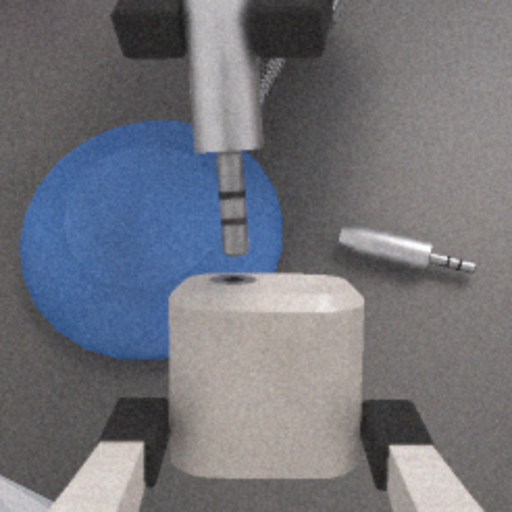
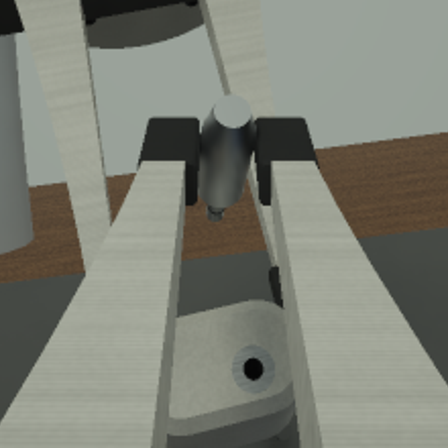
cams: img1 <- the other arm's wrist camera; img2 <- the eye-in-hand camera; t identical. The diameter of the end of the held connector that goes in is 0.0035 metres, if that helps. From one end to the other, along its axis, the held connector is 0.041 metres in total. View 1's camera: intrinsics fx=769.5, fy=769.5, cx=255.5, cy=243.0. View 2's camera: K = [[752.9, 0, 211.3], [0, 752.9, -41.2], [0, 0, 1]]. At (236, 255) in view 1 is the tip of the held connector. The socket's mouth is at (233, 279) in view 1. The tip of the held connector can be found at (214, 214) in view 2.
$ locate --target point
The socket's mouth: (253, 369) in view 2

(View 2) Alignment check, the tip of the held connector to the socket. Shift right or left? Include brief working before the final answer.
Tip at (214, 214), socket at (253, 369)
Gap along the axis ≈ 9.1 mm
Pushed straight in, it lands at (215, 231)
Its miss has a component of 43.5 px left
Scale that way ≈ 5.12 px/mm
Offset = 43.5 / 5.12 = 8.5 mm
Answer: Right

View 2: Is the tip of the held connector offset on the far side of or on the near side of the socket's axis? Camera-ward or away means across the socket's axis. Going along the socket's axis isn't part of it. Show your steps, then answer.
View 2: tip at (214, 214), socket at (253, 369)
View 1: tip at (236, 255), socket at (233, 279)
Let g be the gap along the axis, d the offset away from view 2's camera, and s the offset to the right in view 2
s ≈ -8.5 mm
In view 2 it looks 25.2 mm out along the axis: 0.21 g + 0.97 d + 0.12 s = 25.2
In view 1 it looks 3.3 mm out along the axis: 0.98 g - 0.2 d + 0.07 s = 3.3
Solving: g = 9.1 mm, d = 25.1 mm
Answer: Far side

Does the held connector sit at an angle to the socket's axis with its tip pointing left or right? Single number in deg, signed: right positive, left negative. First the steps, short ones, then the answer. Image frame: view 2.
Tip at (214, 214)
30 mm back along its center line: (227, 143)
If it were straight, that would be at (213, 143)
The difference has a component of 13.3 px right
At about 5.98 px/mm, that's 13.3 / 5.98 = 2.2 mm
Its back end leans asin(2.2 / 30) = 4° that way, so its tip points left
Answer: -4

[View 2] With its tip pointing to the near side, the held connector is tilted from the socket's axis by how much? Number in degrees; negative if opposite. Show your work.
Tip at (214, 214)
30 mm back along its center line: (227, 143)
If it were straight, that would be at (213, 143)
The difference has a component of 1.1 px to the far side
At about 5.48 px/mm, that's 1.1 / 5.48 = 0.2 mm
Its back end leans asin(0.2 / 30) = 0° that way
Answer: 0

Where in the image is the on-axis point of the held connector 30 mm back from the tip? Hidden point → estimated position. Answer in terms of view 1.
(220, 24)

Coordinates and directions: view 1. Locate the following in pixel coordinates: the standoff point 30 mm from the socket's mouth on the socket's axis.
(233, 99)

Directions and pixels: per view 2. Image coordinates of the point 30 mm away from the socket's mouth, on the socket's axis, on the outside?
(259, 322)

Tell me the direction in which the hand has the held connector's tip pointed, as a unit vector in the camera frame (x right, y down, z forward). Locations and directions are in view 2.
[-0.07, 0.65, 0.75]

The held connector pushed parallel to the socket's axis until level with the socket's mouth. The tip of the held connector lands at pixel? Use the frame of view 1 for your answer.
(235, 321)

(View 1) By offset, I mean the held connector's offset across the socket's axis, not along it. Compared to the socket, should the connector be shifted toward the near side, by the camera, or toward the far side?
Toward the far side, 26.4 mm.
